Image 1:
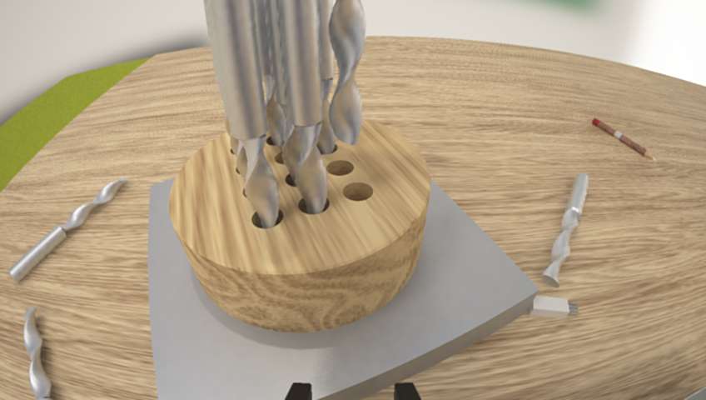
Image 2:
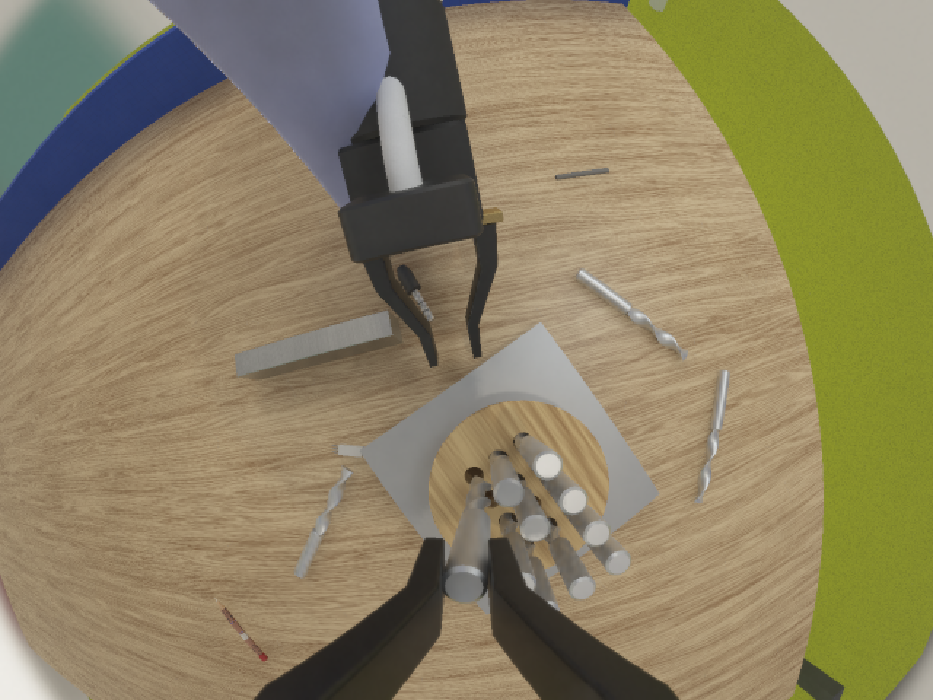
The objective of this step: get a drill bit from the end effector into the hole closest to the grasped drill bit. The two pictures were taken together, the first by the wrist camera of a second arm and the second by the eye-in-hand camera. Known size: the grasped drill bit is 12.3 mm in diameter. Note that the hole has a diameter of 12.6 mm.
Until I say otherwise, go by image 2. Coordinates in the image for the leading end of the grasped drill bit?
(481, 484)

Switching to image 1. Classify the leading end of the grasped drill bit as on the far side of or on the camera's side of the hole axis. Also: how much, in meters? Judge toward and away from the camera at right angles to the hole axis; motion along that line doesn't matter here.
Far side, 0.001 m

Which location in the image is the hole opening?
(357, 191)

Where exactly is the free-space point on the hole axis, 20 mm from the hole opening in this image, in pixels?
(357, 149)

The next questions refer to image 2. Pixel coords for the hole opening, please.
(474, 476)

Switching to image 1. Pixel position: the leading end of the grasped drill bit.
(345, 137)

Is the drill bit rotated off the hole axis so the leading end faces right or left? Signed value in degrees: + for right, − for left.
-2

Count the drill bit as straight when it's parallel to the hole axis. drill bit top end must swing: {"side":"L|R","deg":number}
{"side":"L","deg":2}

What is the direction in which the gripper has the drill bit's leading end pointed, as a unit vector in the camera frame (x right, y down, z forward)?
[-0.03, 0.78, 0.63]

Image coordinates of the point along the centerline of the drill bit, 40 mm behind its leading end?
(347, 31)

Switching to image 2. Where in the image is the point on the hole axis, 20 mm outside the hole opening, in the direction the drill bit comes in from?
(473, 482)

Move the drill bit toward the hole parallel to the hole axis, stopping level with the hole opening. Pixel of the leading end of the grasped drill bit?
(481, 475)

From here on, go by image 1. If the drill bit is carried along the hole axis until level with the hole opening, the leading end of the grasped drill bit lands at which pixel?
(346, 190)

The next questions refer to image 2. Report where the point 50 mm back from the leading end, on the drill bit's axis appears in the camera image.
(477, 509)

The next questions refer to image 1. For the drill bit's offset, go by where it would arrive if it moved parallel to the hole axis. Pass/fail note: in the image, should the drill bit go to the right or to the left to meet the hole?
To the right

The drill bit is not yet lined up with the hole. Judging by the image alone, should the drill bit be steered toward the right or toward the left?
Toward the right
